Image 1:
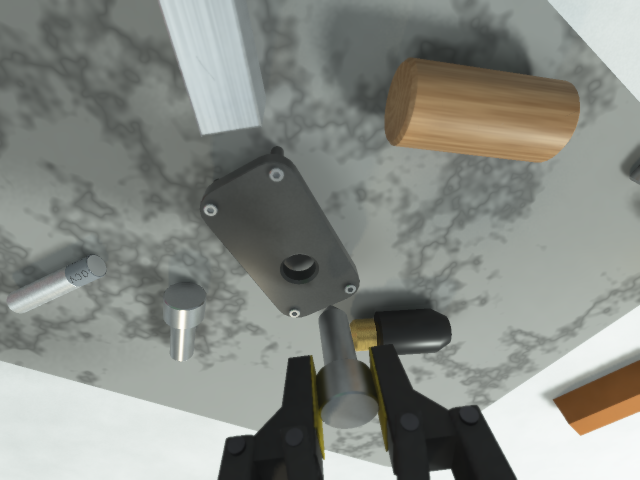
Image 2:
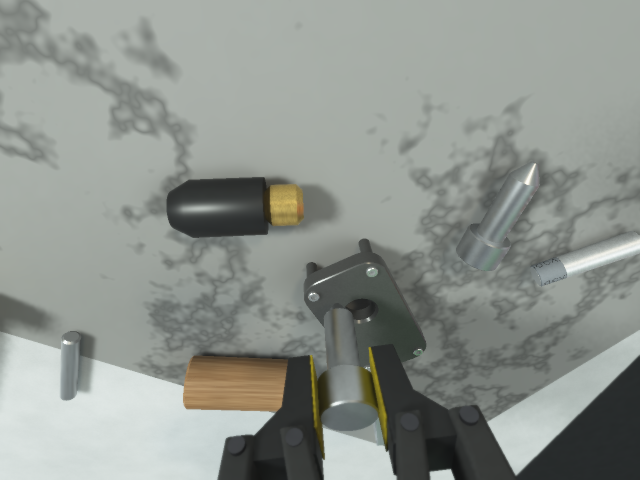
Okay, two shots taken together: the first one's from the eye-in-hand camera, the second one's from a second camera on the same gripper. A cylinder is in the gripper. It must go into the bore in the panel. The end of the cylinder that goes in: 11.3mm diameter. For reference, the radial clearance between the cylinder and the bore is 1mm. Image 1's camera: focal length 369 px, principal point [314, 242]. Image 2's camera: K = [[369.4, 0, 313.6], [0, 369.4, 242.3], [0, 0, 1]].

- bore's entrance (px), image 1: [299, 269]
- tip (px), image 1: [330, 307]
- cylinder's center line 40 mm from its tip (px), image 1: [346, 396]
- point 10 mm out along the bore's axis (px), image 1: [300, 286]
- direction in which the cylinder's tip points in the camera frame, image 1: [-0.09, -0.53, 0.84]
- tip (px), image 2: [337, 305]
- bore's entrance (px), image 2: [360, 311]
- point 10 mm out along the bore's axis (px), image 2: [364, 329]
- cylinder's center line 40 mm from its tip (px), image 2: [347, 400]
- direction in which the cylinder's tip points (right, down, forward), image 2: [-0.03, -0.61, 0.79]
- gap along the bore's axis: 0.9 cm
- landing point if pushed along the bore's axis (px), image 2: [334, 290]
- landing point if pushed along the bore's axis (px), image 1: [328, 293]

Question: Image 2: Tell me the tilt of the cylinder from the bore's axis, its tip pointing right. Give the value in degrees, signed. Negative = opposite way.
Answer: 1.5

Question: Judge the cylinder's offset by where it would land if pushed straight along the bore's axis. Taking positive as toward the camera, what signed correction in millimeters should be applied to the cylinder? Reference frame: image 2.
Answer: -15 mm

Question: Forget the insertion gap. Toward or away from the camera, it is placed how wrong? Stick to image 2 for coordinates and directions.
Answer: Too much toward the camera

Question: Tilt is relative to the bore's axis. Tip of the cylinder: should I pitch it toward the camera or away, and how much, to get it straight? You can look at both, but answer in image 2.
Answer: Away, 1.8°

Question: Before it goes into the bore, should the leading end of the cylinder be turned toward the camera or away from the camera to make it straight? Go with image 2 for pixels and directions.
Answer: away

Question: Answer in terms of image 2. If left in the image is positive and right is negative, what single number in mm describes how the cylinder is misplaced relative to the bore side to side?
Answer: +9 mm

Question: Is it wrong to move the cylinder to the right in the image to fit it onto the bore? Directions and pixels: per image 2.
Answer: No
